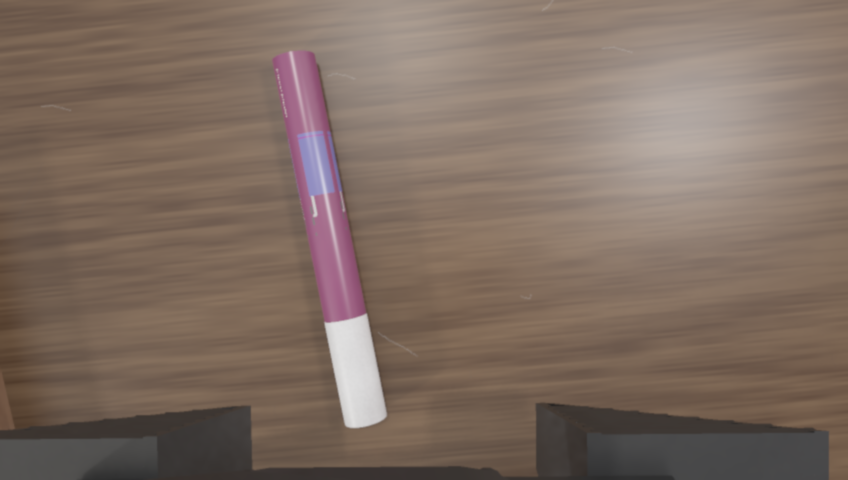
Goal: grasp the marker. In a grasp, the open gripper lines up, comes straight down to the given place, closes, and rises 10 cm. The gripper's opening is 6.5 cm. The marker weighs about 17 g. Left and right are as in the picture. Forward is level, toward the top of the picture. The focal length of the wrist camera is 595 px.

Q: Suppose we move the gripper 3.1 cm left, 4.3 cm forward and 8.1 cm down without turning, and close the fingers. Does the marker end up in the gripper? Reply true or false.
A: false

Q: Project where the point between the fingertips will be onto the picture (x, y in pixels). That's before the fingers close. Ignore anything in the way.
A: [321, 238]

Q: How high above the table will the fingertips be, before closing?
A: 1.9 cm
